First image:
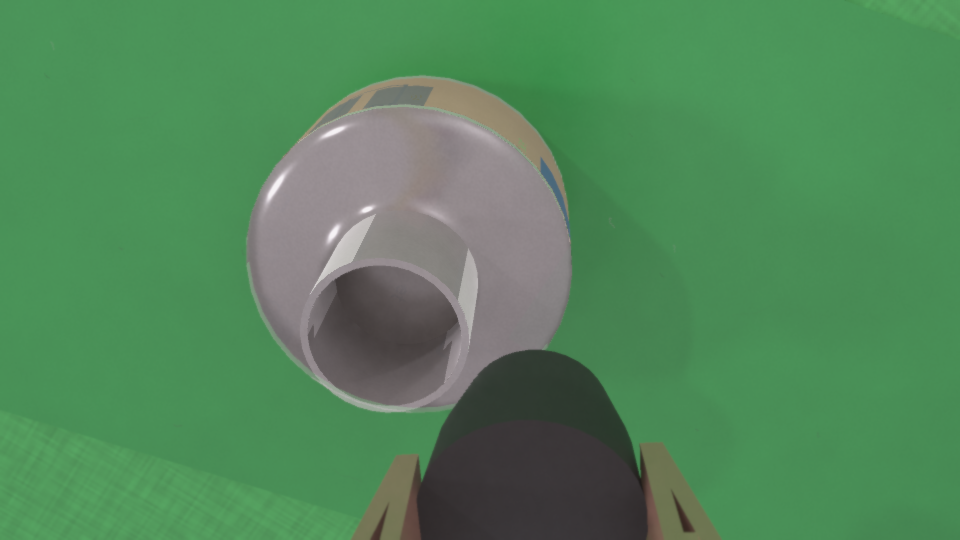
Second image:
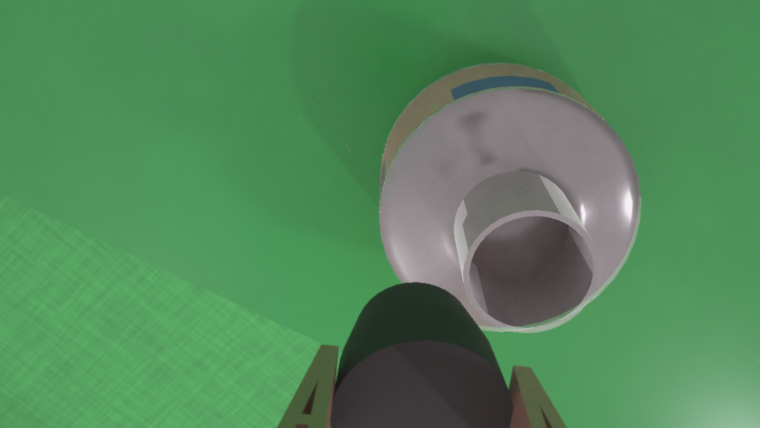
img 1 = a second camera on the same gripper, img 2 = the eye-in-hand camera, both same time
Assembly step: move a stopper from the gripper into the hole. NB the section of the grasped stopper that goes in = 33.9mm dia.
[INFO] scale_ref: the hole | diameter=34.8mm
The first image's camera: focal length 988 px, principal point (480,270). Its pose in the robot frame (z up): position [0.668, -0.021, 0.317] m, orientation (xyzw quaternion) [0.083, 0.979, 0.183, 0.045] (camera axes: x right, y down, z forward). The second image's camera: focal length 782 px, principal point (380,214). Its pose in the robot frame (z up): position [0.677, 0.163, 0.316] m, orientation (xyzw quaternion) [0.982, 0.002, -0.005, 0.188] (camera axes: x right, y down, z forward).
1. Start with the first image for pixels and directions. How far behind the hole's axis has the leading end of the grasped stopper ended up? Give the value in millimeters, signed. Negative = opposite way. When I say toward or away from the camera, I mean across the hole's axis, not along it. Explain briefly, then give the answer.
The first image: leading end at (536,415), hole at (384,337)
The second image: leading end at (413,334), hole at (531,273)
Let g be the gap along the axis, d the offset away from the first image's camera, and s the offset to the right in the first image
s ≈ 33.2 mm
In the first image it looks 4.7 mm out along the axis: 0.45 g + 0.88 d - 0.15 s = 4.7
In the second image it looks 4.0 mm out along the axis: 0.47 g - 0.65 d - 0.6 s = 4.0
Solving: g = 38.7 mm, d = -8.8 mm
Answer: -8.8
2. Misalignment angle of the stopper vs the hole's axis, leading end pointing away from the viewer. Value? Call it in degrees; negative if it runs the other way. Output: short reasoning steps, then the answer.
If it were straight, the stopper would be seen about 30° from end-on
It's seen about 30° from end-on
Its rear end leans 30 - 30 = 0°
Answer: 0
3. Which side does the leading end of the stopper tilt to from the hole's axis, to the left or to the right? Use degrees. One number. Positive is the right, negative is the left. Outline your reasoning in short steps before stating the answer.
Leading end at (536,415)
30 mm back along its center line: (531,512)
If it were straight, that would be at (535,512)
The difference has a component of 4.5 px to the left
At about 6.38 px/mm, that's 4.5 / 6.38 = 0.7 mm
Its rear end leans asin(0.7 / 30) = 1° that way, so its leading end points to the right
Answer: 1
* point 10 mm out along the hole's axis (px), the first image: (377,357)
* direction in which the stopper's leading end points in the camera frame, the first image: [0.08, -0.36, 0.93]
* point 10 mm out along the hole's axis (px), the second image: (537,289)
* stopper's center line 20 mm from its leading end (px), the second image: (418,383)
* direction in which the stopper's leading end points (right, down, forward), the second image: [-0.01, -0.37, 0.93]
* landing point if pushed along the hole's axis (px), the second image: (409,263)
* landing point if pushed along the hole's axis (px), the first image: (537,327)
